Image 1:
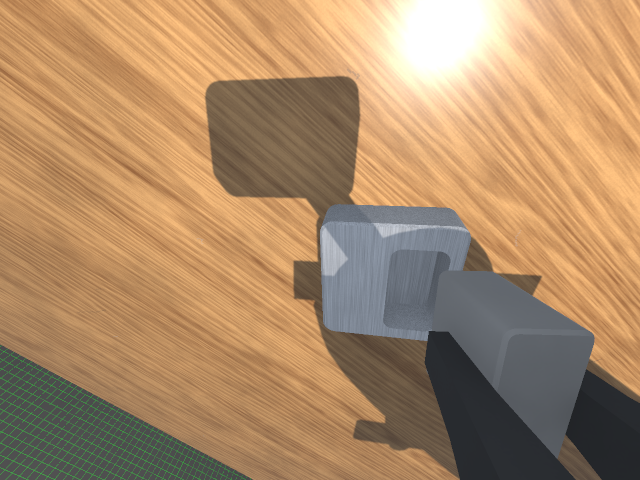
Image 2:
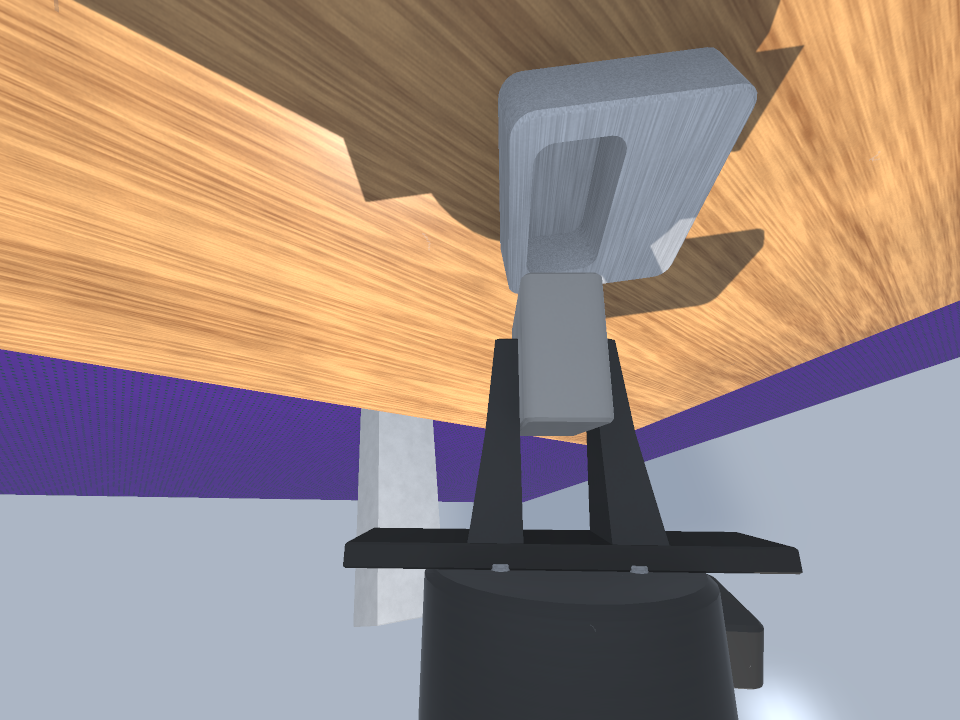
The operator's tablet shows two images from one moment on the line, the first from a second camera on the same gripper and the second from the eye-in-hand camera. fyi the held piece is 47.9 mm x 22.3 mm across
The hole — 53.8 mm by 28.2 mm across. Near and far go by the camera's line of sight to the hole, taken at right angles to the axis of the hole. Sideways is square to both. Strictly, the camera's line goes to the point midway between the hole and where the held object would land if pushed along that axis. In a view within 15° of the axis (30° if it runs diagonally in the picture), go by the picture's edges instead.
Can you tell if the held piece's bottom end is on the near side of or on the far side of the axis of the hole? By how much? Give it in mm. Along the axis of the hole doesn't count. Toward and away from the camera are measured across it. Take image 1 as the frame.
near side, 5.0 mm

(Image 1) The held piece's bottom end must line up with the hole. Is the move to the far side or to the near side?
far side

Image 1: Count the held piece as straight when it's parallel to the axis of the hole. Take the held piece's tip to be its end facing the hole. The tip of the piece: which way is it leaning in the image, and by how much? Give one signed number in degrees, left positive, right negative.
13°

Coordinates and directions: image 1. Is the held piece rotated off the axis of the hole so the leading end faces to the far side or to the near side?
far side

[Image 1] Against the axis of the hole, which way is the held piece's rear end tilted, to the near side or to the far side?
near side

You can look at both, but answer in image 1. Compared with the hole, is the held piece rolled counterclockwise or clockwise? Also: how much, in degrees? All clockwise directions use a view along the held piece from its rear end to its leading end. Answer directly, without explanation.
clockwise, 1°

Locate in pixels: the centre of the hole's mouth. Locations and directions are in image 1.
(413, 293)

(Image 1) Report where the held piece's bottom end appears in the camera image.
(458, 325)

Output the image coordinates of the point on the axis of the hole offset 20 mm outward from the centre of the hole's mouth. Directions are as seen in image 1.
(419, 322)

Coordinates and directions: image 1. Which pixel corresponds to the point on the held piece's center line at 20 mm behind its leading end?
(487, 358)

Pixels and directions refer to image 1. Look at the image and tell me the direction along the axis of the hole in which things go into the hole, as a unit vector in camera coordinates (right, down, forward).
[0.16, -0.49, 0.86]

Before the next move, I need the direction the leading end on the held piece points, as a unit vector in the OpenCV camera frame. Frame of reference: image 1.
[0.02, -0.26, 0.97]

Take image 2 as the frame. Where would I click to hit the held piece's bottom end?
(549, 306)

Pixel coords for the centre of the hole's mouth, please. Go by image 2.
(569, 217)

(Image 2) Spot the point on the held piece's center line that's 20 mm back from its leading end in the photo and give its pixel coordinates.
(551, 365)

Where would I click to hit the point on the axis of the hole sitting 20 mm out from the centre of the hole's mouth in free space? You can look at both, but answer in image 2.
(584, 258)

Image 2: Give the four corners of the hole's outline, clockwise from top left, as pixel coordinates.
(534, 145), (631, 133), (594, 266), (525, 276)

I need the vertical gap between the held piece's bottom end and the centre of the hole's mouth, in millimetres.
29.4 mm

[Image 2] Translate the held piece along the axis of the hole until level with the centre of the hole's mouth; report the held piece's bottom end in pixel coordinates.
(532, 244)

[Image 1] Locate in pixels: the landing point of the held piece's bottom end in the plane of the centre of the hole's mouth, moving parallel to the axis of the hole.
(442, 280)
